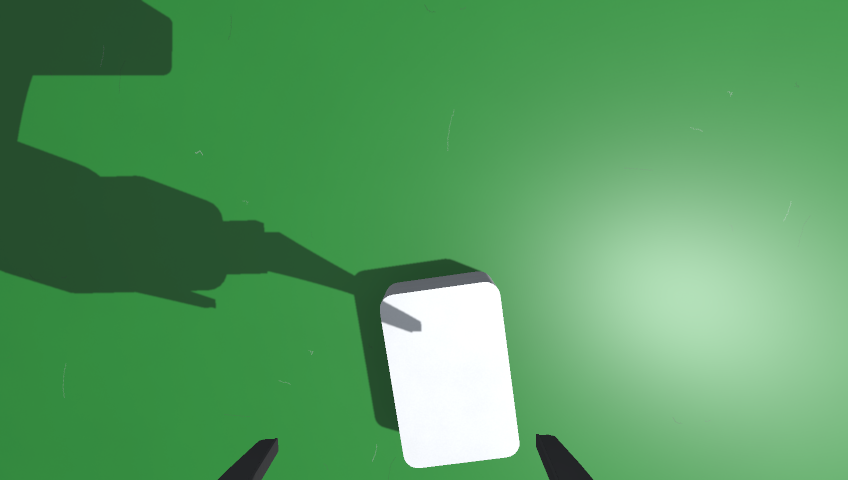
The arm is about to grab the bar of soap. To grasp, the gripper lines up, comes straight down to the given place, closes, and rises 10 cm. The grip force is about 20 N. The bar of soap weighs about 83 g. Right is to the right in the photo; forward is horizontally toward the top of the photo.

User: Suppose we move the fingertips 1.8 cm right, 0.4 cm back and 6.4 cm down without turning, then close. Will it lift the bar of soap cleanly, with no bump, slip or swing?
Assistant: Yes
